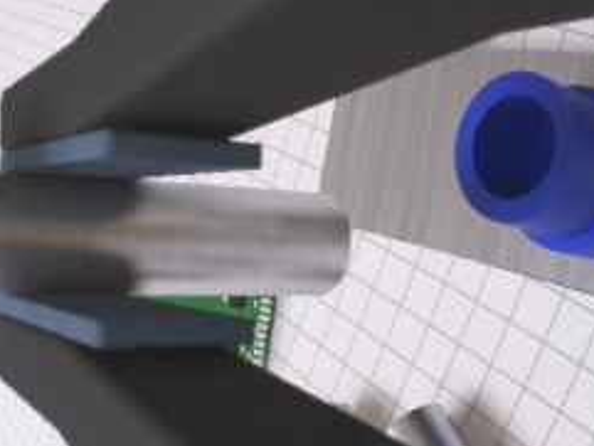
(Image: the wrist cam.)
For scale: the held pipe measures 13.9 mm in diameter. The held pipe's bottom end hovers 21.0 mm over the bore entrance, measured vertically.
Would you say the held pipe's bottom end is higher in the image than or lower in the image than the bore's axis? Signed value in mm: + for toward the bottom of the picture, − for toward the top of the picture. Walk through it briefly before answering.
Tip at (318, 244), bore at (512, 146)
Gap along the axis ≈ 21.0 mm
Pushed straight in, it lands at (417, 261)
Its miss has a component of 136.1 px toward the bottom of the picture
Scale that way ≈ 6.98 px/mm
Offset = 136.1 / 6.98 = 19.5 mm
Answer: 19.5
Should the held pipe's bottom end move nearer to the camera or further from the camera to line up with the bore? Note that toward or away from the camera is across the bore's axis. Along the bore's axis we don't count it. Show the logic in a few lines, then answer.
Tip at (318, 244), bore at (512, 146)
Gap along the axis ≈ 21.0 mm
Pushed straight in, it lands at (417, 261)
Its miss has a component of 67.0 px further from the camera
Scale that way ≈ 5.25 px/mm
Offset = 67.0 / 5.25 = 12.8 mm
Answer: Nearer
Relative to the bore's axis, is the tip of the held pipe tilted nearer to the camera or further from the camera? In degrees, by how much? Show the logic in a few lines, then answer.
Tip at (318, 244)
30 mm back along its center line: (119, 236)
If it were straight, that would be at (129, 212)
The difference has a component of 6.6 px further from the camera
At about 4.28 px/mm, that's 6.6 / 4.28 = 1.5 mm
Its rear end leans asin(1.5 / 30) = 3° that way, so its tip points nearer to the camera
Answer: Nearer, 3 degrees
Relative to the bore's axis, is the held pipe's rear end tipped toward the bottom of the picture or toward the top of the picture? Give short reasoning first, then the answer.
Tip at (318, 244)
30 mm back along its center line: (119, 236)
If it were straight, that would be at (129, 212)
The difference has a component of 26.9 px toward the bottom of the picture
At about 8.46 px/mm, that's 26.9 / 8.46 = 3.2 mm
Its rear end leans asin(3.2 / 30) = 6° that way, so its tip points toward the top of the picture
Answer: Down
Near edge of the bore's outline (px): (554, 154)
